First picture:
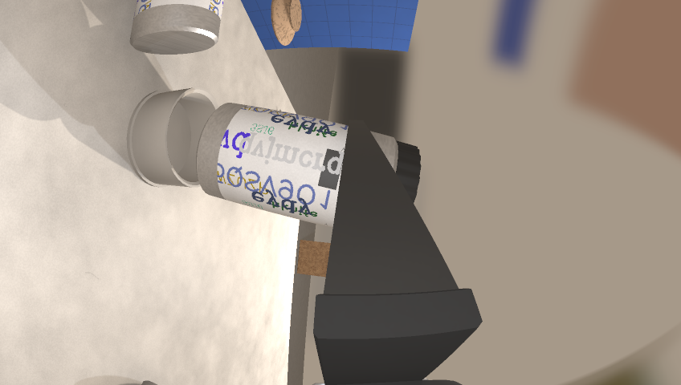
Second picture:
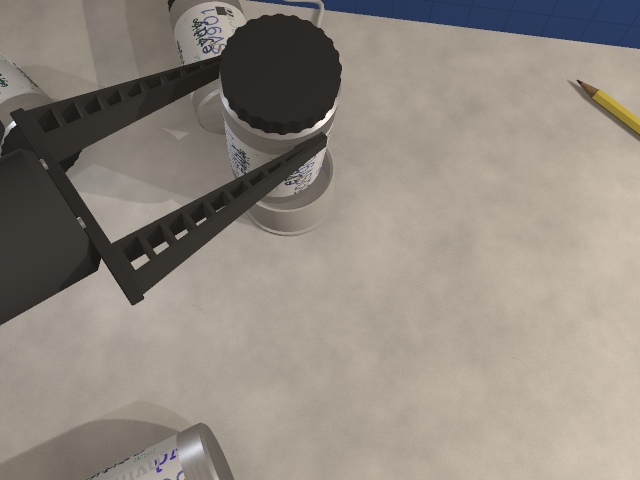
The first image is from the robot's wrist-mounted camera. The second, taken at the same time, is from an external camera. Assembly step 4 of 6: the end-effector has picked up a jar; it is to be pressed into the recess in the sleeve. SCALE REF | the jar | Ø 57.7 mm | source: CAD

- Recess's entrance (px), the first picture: (199, 137)
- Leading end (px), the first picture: (220, 148)
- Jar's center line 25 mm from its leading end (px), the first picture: (256, 156)
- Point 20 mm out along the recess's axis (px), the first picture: (223, 136)
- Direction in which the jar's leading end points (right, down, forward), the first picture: [-0.97, -0.24, -0.03]
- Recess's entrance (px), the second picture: (286, 167)
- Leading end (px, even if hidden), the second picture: (276, 161)
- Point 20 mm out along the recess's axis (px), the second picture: (284, 152)
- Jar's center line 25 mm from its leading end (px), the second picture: (277, 146)
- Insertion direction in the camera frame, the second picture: [0.01, 0.39, 0.92]
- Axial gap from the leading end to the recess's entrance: 22.5 mm
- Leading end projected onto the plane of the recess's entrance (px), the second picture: (278, 178)
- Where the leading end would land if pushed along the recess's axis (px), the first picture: (192, 148)

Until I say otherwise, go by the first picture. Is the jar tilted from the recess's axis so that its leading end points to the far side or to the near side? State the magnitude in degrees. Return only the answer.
4 degrees to the near side

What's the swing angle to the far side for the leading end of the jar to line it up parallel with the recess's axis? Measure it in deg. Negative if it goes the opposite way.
4

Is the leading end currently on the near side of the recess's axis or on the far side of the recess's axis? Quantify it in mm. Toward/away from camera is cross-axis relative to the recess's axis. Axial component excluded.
6.5 mm to the near side

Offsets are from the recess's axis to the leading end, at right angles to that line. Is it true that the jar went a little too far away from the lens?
No

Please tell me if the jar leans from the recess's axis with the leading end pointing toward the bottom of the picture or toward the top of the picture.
Up

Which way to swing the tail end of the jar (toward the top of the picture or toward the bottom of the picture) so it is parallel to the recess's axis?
Up

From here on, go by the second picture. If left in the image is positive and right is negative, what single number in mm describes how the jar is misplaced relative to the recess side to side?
+6.1 mm

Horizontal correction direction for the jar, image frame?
right
